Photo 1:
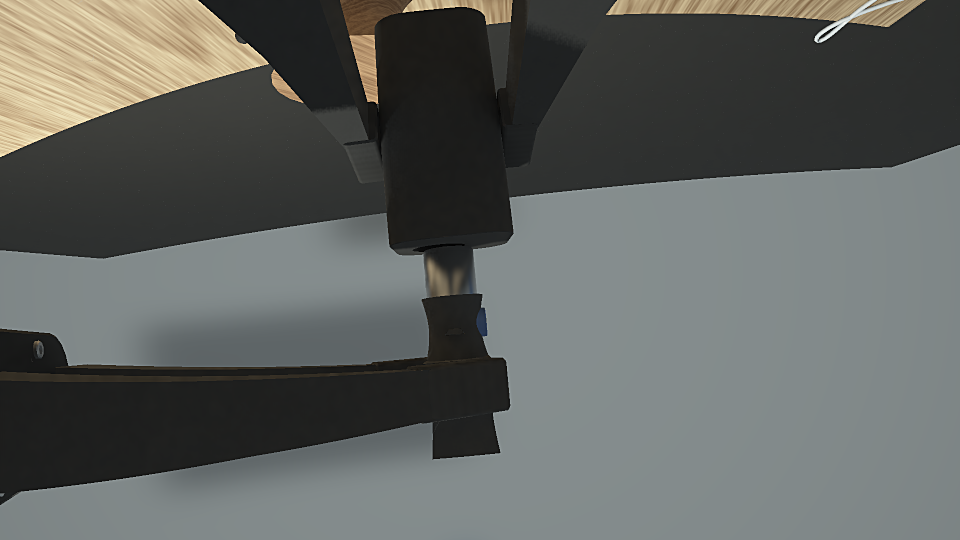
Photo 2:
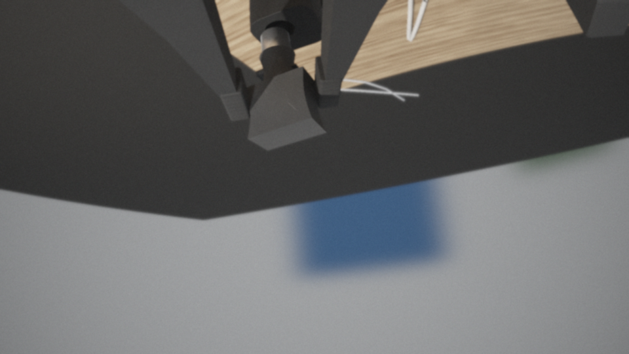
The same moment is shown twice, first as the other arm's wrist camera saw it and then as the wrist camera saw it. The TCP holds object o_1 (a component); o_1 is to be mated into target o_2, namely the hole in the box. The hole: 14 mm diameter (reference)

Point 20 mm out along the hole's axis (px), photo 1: [446, 323]

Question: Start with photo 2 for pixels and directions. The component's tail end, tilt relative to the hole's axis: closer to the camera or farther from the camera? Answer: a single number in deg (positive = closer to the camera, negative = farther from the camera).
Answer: 2
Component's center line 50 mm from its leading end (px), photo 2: [286, 129]
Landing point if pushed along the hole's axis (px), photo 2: [274, 35]
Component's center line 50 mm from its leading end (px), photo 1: [464, 434]

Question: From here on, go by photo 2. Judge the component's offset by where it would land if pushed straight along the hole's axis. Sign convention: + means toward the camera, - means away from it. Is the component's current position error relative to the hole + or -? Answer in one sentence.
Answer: The error is -.
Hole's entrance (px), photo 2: [279, 30]
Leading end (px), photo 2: [274, 36]
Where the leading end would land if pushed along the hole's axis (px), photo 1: [447, 248]
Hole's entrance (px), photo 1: [438, 247]
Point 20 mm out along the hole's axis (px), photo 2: [283, 64]
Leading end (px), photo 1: [447, 250]

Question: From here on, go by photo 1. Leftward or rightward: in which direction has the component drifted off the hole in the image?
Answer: Rightward

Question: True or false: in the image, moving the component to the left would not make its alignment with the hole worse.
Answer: True
